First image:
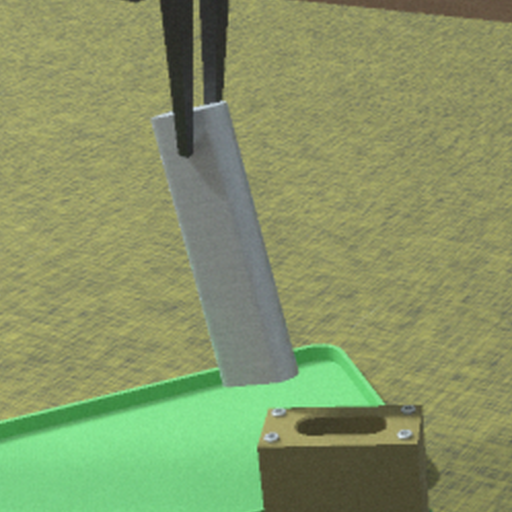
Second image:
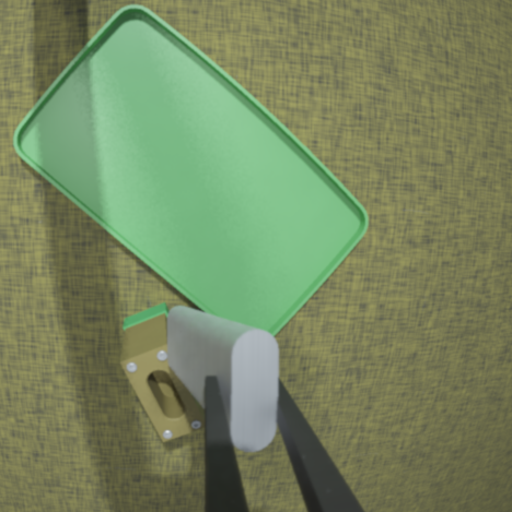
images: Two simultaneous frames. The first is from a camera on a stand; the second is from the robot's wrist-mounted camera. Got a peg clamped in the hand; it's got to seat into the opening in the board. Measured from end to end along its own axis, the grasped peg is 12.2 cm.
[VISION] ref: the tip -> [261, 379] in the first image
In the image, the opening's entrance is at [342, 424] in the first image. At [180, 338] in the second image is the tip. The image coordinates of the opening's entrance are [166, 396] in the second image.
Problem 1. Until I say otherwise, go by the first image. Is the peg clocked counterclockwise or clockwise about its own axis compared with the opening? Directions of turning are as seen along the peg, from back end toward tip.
Clockwise

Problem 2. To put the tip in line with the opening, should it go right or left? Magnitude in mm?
Right, 32 mm

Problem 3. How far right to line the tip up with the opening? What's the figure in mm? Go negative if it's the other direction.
32

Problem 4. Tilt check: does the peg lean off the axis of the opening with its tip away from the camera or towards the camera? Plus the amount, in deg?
Towards, 15 degrees

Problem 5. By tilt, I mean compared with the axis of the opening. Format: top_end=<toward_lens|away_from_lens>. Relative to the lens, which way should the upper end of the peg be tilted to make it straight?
top_end=toward_lens

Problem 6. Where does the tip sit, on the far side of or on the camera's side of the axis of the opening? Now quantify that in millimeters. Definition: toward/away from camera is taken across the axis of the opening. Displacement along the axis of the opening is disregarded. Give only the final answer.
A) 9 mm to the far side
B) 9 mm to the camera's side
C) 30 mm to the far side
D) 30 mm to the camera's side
C

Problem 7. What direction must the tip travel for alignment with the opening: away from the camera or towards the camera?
Towards

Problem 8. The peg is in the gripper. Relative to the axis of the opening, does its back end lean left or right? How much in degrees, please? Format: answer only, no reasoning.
Left, 9 degrees
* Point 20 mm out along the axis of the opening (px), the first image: [338, 382]
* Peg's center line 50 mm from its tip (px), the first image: [231, 270]
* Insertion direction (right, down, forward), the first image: [0.04, 0.93, 0.36]
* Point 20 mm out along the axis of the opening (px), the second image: [167, 413]
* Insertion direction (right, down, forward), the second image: [-0.01, -0.18, 0.98]
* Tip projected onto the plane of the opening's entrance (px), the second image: [179, 332]
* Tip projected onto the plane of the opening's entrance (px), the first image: [263, 397]
